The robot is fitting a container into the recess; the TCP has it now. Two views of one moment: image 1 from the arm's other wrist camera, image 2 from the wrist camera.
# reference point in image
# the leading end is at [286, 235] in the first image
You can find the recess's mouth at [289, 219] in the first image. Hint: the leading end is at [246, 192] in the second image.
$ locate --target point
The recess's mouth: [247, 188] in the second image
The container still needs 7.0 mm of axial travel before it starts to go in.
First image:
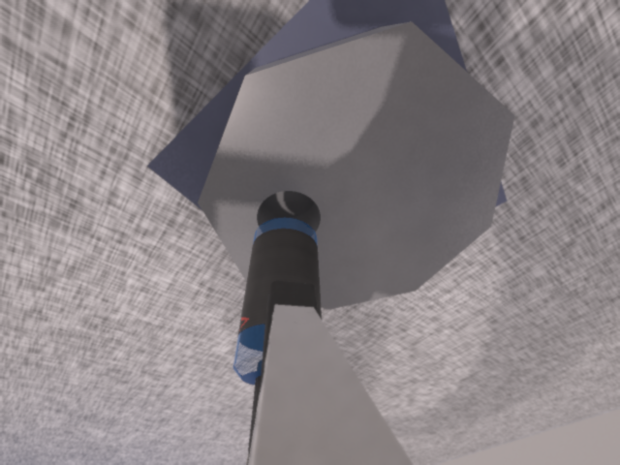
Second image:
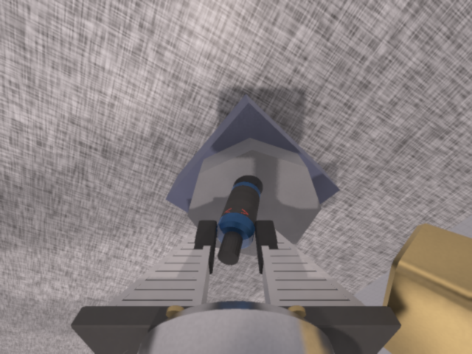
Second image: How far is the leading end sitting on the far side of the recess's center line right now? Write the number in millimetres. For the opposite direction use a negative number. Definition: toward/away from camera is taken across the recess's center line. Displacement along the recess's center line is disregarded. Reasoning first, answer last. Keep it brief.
The second image: leading end at [246, 192], recess at [247, 188]
The first image: leading end at [286, 235], recess at [289, 219]
Let g be the gap along the axis, d the offset away from the second image's camera, and s the offset to the right in the second image
s ≈ -1.7 mm
In the second image it looks 3.1 mm out along the axis: 0.55 g + 0.83 d + 0.01 s = 3.1
In the first image it looks -1.0 mm across the axis (right is positive): 1.0 d + 0.05 s = -1.0
Solving: g = 7.0 mm, d = -0.9 mm
Answer: -0.9

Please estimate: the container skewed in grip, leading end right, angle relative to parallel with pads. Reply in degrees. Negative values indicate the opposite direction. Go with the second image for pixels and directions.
12

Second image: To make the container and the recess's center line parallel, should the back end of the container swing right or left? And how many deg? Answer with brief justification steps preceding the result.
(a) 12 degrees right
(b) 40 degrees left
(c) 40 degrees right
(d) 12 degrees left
Leading end at [246, 192]
50 mm back along its center line: [229, 251]
If it were straight, that would be at [250, 252]
The difference has a component of 20.7 px left
At about 2.08 px/mm, that's 20.7 / 2.08 = 10.0 mm
Its back end leans asin(10.0 / 50) = 12° that way, so its leading end points right
Answer: a

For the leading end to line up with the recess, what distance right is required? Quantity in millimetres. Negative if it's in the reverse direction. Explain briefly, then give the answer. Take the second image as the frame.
Leading end at [246, 192], recess at [247, 188]
Gap along the axis ≈ 7.0 mm
Pushed straight in, it lands at [245, 187]
Its miss has a component of 2.3 px left
Scale that way ≈ 1.37 px/mm
Offset = 2.3 / 1.37 = 1.7 mm
Answer: 1.7

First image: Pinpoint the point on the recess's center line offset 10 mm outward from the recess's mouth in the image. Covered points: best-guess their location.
[289, 236]

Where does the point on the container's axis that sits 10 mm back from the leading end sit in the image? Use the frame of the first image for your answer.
[284, 260]

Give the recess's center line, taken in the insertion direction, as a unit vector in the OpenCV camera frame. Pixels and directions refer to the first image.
[-0.07, -0.60, 0.80]

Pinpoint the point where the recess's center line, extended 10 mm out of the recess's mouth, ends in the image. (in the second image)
[248, 196]

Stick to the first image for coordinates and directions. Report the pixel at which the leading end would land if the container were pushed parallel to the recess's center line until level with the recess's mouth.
[286, 223]
